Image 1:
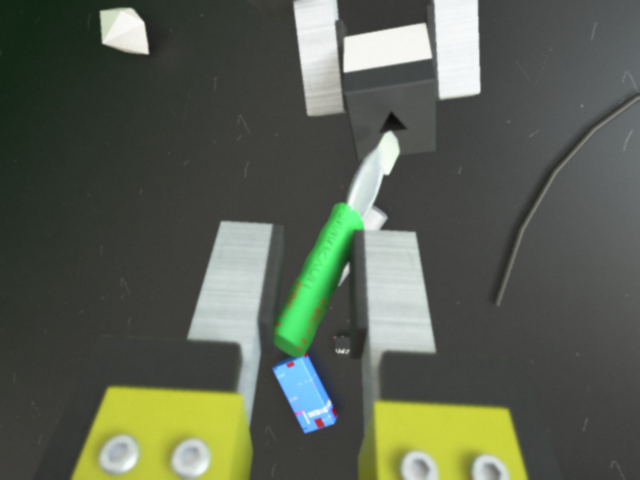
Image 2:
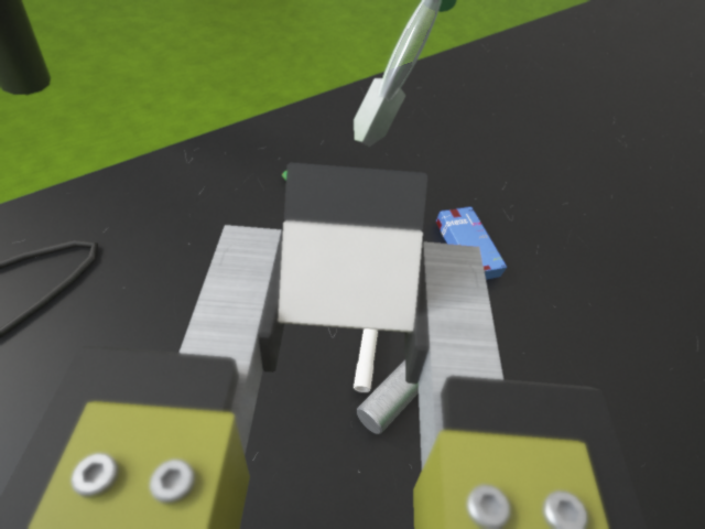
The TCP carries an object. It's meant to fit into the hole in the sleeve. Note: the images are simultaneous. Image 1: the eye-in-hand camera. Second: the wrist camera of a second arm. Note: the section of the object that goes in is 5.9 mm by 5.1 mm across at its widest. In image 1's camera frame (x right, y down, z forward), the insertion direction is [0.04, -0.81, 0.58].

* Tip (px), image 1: [391, 135]
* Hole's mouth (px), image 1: [392, 124]
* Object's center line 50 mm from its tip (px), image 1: [298, 320]
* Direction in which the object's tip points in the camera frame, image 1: [0.42, -0.79, 0.45]
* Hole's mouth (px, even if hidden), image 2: [356, 172]
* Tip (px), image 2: [362, 142]
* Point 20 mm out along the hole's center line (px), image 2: [365, 48]
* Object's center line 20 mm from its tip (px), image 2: [418, 29]
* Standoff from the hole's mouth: 5 mm
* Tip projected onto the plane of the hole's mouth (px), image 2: [359, 172]
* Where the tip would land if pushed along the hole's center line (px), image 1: [390, 122]
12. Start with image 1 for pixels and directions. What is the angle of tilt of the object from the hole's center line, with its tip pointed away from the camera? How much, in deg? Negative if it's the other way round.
-1
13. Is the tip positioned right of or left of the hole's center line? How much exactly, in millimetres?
Left, 1 mm
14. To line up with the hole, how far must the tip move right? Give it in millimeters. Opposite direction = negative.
1
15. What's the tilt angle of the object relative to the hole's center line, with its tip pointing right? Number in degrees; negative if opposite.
23
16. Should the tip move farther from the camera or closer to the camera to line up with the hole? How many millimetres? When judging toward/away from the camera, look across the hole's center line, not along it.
Farther, 1 mm
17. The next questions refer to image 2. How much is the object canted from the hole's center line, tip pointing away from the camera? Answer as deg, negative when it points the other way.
-1
